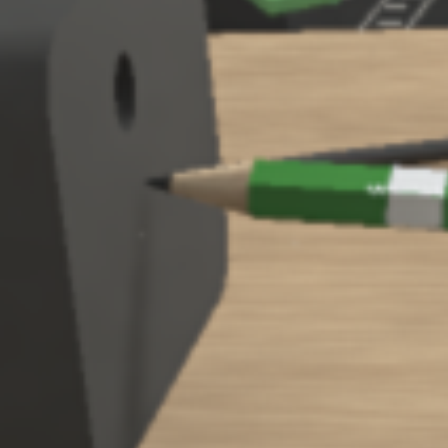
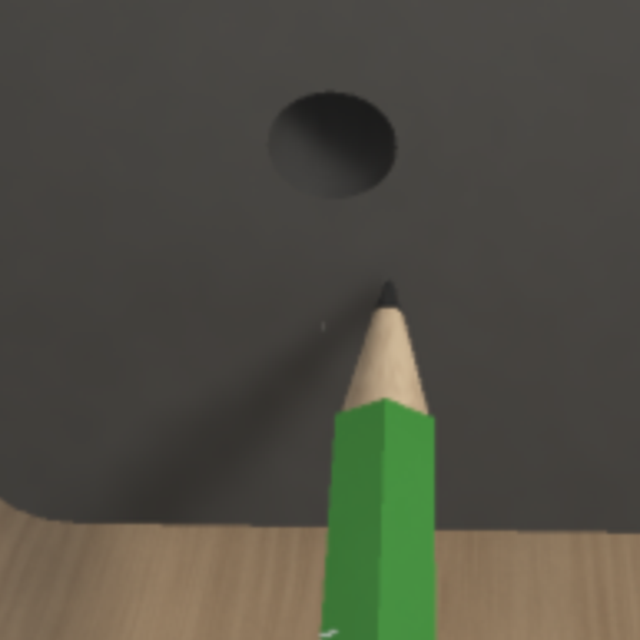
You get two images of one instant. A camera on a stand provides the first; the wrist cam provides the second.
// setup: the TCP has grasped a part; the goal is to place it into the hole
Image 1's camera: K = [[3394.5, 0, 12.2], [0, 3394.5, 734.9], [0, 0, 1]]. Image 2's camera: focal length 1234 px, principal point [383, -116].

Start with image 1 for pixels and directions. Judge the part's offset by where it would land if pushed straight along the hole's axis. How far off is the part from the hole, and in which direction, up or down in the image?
15 mm down
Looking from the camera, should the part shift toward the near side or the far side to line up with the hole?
Near side
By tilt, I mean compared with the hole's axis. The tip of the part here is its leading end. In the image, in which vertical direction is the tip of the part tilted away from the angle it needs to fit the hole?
Up
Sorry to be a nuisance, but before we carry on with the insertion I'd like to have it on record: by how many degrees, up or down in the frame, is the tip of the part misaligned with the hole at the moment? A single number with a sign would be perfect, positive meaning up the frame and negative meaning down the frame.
+6°
